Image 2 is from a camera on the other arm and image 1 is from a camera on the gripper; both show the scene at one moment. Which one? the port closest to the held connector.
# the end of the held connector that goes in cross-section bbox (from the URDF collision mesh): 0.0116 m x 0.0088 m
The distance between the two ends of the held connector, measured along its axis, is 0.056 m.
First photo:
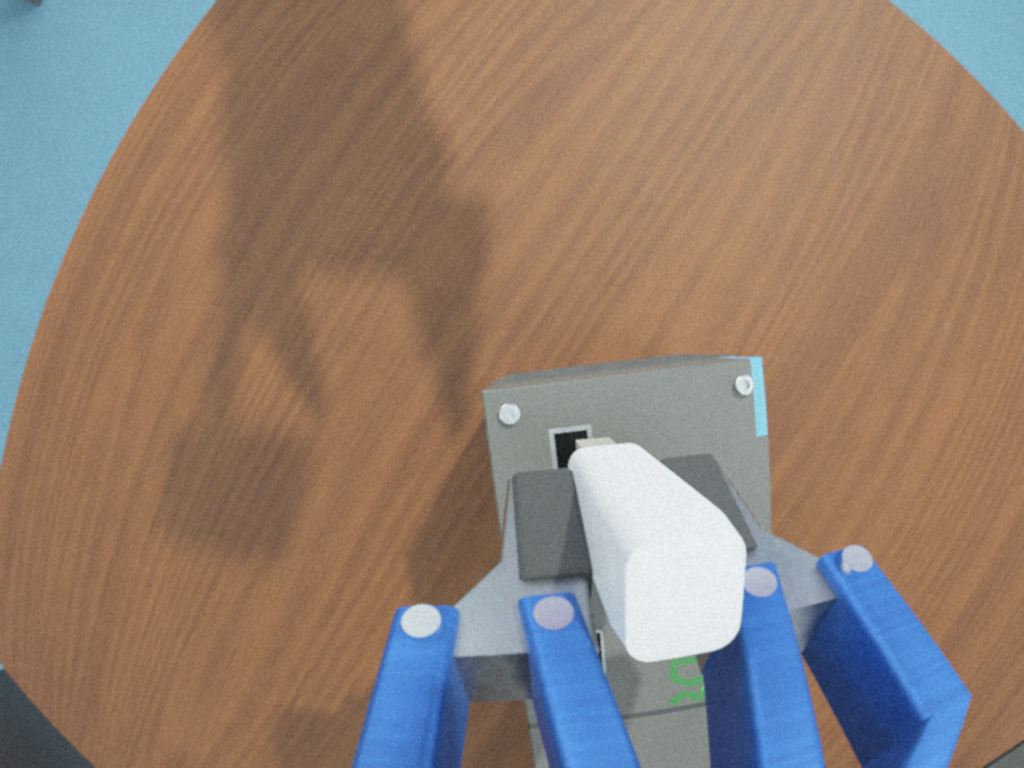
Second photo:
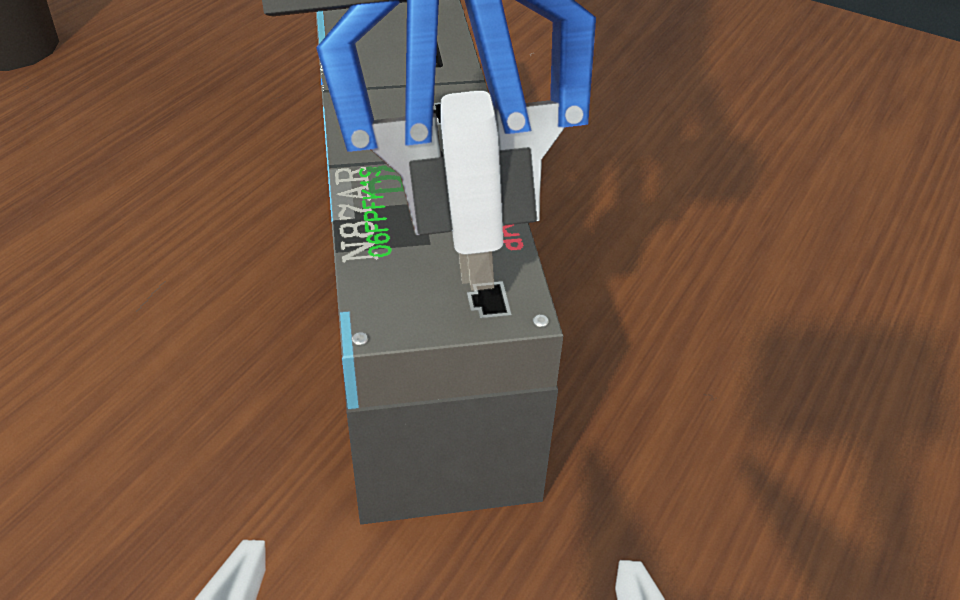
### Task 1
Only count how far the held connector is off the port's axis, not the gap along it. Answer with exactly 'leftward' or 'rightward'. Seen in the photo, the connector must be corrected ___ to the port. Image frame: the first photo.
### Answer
leftward

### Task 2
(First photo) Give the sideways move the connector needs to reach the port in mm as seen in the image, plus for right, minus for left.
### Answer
-4 mm

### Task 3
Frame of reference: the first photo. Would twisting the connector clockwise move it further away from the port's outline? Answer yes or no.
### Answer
Yes

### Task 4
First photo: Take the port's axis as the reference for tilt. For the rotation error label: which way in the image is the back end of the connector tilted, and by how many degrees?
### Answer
Right, 5°

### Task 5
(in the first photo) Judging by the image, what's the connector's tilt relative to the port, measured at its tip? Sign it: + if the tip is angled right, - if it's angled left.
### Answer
-5°
